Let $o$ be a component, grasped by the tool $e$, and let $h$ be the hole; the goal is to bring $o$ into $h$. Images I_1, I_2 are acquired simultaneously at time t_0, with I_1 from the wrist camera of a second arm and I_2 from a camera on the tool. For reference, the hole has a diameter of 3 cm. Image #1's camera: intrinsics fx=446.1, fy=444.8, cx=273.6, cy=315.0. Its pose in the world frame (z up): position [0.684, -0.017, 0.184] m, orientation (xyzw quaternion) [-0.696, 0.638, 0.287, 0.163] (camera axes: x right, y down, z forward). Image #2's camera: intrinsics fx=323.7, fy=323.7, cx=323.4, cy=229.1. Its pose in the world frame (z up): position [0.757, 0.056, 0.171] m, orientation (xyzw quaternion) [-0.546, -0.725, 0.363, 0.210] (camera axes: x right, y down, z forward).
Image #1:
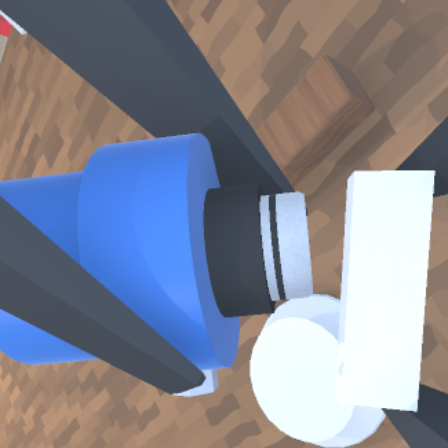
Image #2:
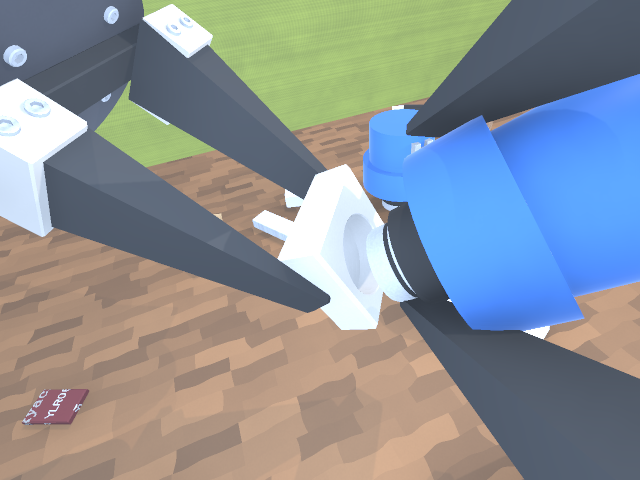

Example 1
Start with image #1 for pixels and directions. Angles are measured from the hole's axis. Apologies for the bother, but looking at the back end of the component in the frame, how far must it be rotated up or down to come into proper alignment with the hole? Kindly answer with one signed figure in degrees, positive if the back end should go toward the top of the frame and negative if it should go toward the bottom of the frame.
+8°
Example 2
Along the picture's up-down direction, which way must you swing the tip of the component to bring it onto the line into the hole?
Downward
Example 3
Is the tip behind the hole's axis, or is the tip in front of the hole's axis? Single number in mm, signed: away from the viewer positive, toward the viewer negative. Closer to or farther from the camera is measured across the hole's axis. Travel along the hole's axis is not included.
0
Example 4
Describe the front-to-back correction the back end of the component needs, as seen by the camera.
Leaning away from the camera
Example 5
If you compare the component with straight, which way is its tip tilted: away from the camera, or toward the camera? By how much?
Away from the camera, 9 degrees
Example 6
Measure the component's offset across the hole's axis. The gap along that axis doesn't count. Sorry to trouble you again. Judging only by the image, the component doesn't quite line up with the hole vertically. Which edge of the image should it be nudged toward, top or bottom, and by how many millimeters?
Bottom, 8 mm
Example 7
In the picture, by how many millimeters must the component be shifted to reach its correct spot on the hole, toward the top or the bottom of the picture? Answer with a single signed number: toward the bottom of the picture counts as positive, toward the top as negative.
+8 mm
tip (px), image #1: [308, 244]
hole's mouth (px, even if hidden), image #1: [347, 277]
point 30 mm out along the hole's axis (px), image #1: [232, 272]
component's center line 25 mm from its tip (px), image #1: [210, 255]
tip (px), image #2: [386, 265]
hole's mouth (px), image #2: [364, 253]
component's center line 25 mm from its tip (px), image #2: [458, 237]
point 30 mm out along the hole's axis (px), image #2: [447, 239]
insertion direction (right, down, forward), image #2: [-0.82, 0.19, 0.54]
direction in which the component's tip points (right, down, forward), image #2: [-0.77, 0.39, 0.51]
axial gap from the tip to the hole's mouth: 10 mm
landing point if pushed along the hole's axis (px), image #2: [360, 268]
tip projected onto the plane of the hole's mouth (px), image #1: [349, 246]
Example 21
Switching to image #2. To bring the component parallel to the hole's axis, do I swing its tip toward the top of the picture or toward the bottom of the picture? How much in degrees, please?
up, 12 deg
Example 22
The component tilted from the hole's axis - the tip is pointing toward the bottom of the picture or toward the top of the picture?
down
